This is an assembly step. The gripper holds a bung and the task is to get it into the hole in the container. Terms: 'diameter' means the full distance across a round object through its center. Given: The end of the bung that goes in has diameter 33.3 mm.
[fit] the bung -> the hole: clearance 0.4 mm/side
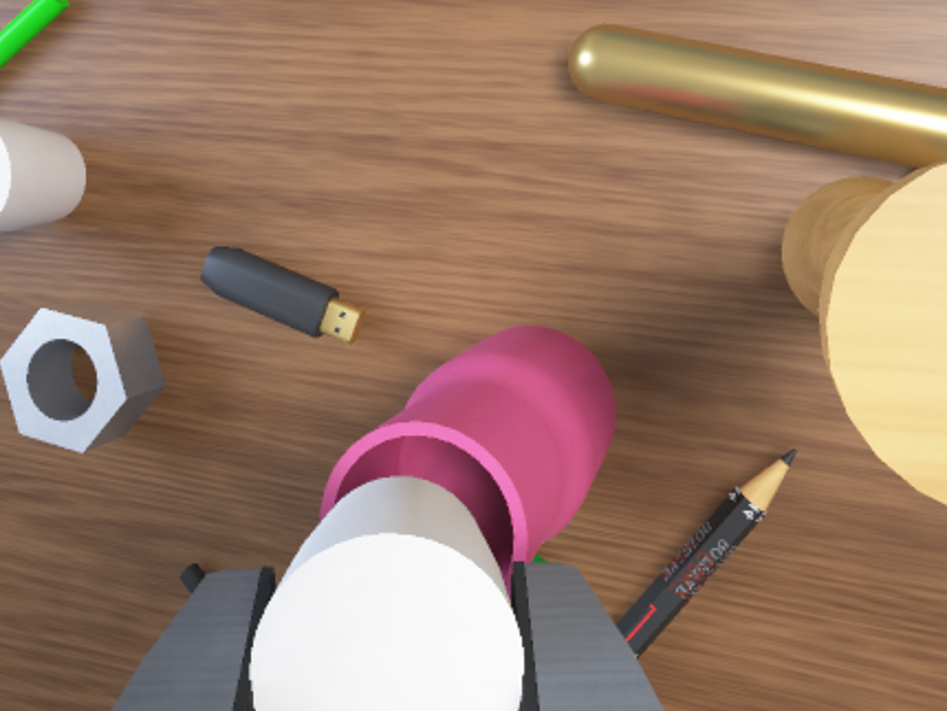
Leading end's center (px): [399, 562]
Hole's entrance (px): [420, 530]
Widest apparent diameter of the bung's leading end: 173 px
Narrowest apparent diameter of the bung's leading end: 170 px
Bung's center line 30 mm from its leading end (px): [390, 645]
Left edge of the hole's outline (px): [332, 522]
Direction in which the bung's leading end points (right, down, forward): [-0.04, 0.01, 1.00]
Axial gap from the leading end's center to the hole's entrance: 13 mm
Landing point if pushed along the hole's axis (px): [422, 536]
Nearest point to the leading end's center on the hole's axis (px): [397, 556]

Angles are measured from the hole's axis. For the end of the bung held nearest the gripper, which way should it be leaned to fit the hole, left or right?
left

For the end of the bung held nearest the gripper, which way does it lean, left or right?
right
